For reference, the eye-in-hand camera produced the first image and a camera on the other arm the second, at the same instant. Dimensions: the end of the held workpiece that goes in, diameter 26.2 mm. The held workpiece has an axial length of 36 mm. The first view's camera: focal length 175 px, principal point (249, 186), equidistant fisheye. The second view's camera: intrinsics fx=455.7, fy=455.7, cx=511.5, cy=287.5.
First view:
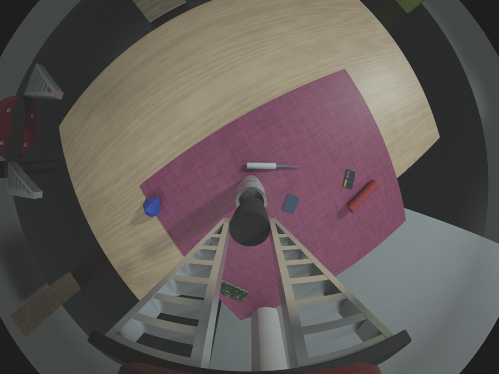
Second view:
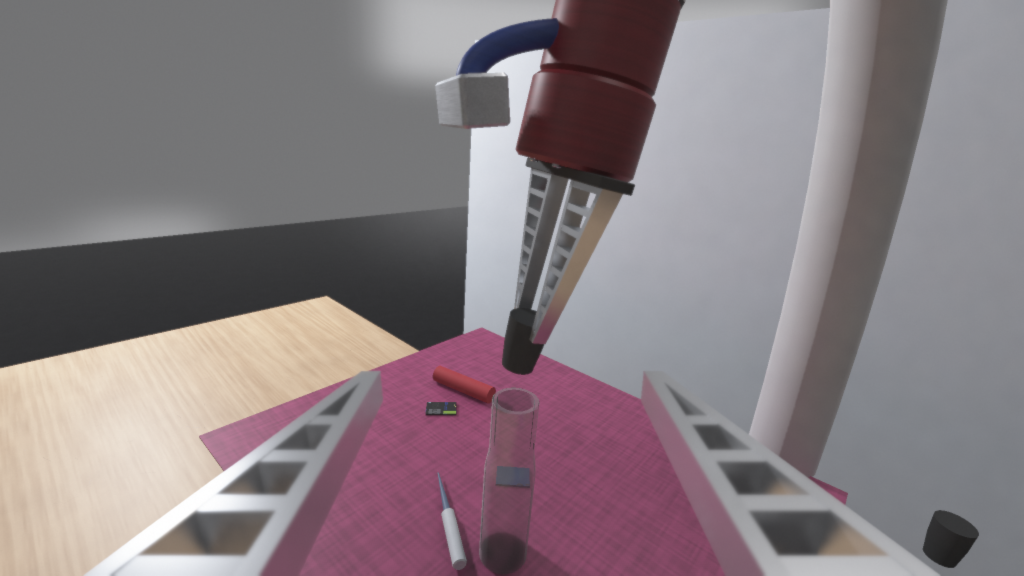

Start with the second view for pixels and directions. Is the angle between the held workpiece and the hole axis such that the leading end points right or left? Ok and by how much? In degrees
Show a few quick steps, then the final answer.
Leading end at (517, 365)
30 mm back along its center line: (528, 326)
If it were straight, that would be at (520, 324)
The difference has a component of 7.8 px right
At about 1.54 px/mm, that's 7.8 / 1.54 = 5.1 mm
Its rear end leans asin(5.1 / 30) = 10° that way, so its leading end points left
Final answer: 10° left
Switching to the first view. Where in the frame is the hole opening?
(251, 202)
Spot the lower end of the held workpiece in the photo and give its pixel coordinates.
(252, 208)
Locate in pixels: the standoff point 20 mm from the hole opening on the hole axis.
(251, 207)
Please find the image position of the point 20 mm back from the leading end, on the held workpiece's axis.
(250, 218)
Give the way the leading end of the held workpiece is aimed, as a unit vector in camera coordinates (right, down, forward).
[0.07, -0.28, 0.96]
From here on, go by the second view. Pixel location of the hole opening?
(515, 400)
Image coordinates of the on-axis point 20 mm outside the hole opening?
(518, 374)
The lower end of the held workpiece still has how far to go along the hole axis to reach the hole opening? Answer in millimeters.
26.6 mm
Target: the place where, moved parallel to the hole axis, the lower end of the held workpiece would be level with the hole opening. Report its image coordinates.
(514, 399)
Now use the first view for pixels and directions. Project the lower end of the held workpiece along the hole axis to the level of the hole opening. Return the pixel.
(251, 201)
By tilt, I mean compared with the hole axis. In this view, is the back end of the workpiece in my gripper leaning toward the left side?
Yes
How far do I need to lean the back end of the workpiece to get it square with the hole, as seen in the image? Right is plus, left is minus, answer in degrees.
4°
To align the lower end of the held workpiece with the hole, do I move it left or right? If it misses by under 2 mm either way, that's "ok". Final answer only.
ok
